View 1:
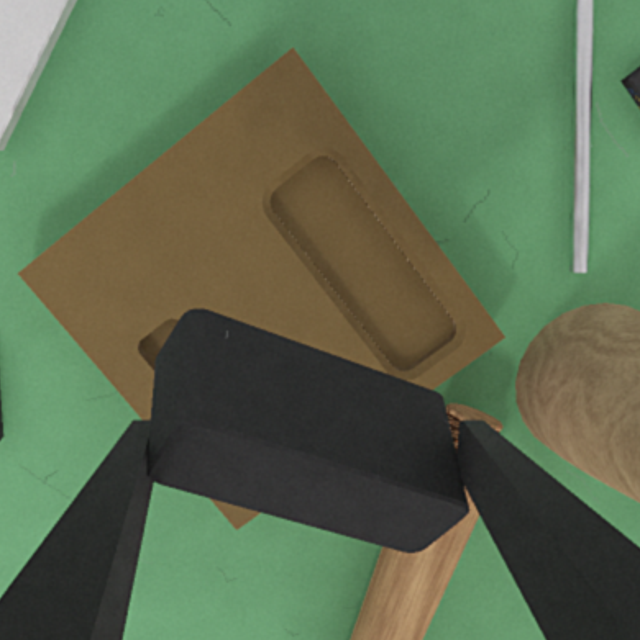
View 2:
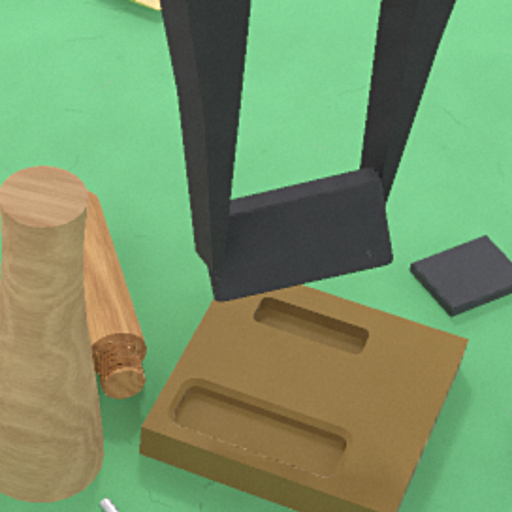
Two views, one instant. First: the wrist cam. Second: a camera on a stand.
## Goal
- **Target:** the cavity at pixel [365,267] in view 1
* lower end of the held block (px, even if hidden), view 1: (303, 379)
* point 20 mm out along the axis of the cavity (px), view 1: (377, 280)
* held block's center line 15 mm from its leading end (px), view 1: (308, 439)
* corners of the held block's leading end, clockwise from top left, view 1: (191, 304), (446, 395), (397, 443), (154, 363)
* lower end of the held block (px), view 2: (301, 275)
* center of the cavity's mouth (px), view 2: (259, 426)
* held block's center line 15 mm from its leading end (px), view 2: (293, 231)
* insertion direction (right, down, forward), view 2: [-0.01, 0.57, 0.82]
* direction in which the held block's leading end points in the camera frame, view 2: [0.25, 0.87, 0.43]
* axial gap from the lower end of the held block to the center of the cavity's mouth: 49.0 mm
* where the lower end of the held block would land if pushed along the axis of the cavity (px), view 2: (281, 377)
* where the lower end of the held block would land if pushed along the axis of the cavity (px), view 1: (291, 328)

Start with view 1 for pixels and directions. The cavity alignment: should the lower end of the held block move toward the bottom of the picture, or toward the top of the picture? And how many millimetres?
up, 15.5 mm

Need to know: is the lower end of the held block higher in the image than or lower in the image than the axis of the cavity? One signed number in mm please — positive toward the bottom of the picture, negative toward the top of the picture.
15.5

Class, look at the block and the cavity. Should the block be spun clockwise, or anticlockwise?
clockwise

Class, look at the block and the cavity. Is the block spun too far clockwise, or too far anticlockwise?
anticlockwise

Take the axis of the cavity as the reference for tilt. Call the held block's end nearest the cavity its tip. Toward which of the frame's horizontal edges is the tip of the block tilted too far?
Toward the top edge

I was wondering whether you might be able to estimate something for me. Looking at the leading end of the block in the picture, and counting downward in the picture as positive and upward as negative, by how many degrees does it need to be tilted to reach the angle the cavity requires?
+32°

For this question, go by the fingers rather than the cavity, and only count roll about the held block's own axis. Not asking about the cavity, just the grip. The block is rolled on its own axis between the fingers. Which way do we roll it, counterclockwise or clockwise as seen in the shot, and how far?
Counterclockwise, 27°

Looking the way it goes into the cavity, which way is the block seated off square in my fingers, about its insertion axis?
Clockwise

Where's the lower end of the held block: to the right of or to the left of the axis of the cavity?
left

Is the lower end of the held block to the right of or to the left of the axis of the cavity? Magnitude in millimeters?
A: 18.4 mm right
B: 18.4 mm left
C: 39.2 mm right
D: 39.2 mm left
B
